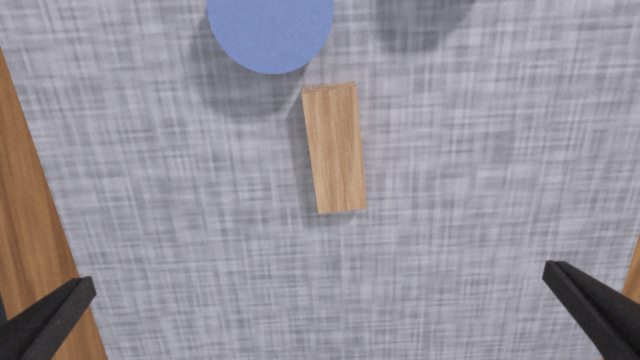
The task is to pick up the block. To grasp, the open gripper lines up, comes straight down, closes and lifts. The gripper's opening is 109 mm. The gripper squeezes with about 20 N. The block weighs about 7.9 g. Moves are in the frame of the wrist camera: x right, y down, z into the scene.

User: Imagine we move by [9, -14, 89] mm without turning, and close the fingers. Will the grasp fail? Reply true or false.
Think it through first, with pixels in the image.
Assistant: Open fingertips: [218, 204] and [459, 196]
Their height above the table: 5 mm
Way in: clear.
The fingers overlap it by 6 mm from their tips.
Width at the pads: 21 mm
Once gripped, the pads press on it head-on.
Weight: about 7.9 g
Center of mass: [335, 149], 25 mm horizontally from the middle of where it's gripped
The pads can hold that.
Answer: false

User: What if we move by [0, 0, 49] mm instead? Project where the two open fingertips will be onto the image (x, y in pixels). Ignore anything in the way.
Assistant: [167, 251] and [471, 240]
